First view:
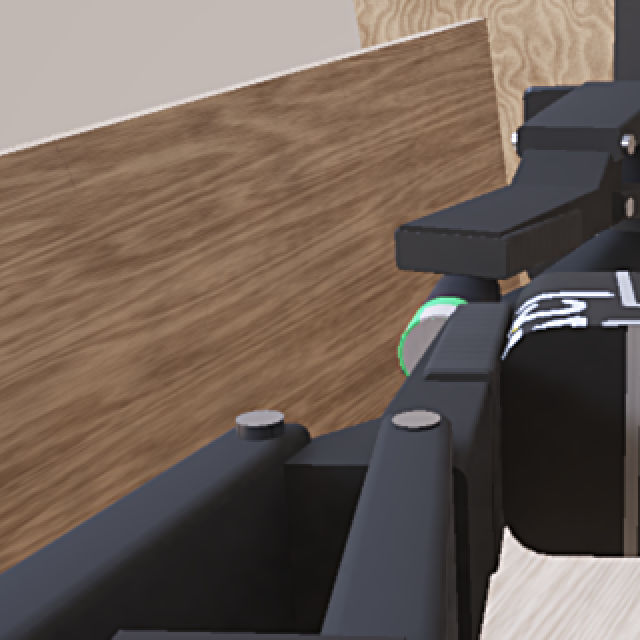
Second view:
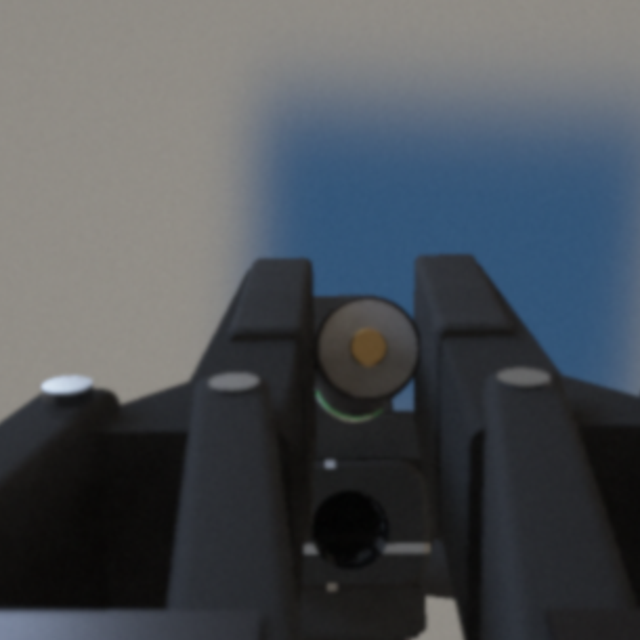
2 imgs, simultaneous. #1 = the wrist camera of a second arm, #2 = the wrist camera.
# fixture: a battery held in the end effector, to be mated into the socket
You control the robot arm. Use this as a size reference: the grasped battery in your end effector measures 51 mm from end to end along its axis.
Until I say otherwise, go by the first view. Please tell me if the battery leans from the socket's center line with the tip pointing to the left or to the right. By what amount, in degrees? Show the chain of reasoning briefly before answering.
Tip at (440, 354)
50 mm back along its center line: (468, 293)
If it were straight, that would be at (468, 293)
The difference has a component of 0.0 px to the left
At about 4.59 px/mm, that's 0.0 / 4.59 = 0.0 mm
Its rear end leans asin(0.0 / 50) = 0° that way
Final answer: 0°
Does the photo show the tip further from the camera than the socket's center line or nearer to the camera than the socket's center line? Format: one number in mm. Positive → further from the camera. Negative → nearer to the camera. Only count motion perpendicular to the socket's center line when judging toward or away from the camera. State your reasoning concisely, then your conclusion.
Tip at (440, 354), socket at (597, 368)
Gap along the axis ≈ 11.3 mm
Pushed straight in, it lands at (431, 373)
Its miss has a component of 37.5 px further from the camera
Scale that way ≈ 6.02 px/mm
Offset = 37.5 / 6.02 = 6.2 mm
Final answer: +6.2
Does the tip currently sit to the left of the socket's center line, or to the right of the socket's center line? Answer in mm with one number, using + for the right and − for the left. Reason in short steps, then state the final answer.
Tip at (440, 354), socket at (597, 368)
Gap along the axis ≈ 11.3 mm
Pushed straight in, it lands at (431, 373)
Its miss has a component of 162.6 px to the left
Scale that way ≈ 6.28 px/mm
Offset = 162.6 / 6.28 = 25.9 mm
Final answer: -25.9
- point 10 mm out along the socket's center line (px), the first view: (596, 352)
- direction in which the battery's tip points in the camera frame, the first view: [-0.08, 0.28, -0.96]
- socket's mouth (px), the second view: (350, 529)
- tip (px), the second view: (353, 381)
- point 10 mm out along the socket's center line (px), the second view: (352, 532)
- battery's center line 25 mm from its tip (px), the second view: (360, 367)
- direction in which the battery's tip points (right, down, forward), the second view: [0.02, 0.12, 0.99]
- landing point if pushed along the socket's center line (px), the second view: (351, 386)
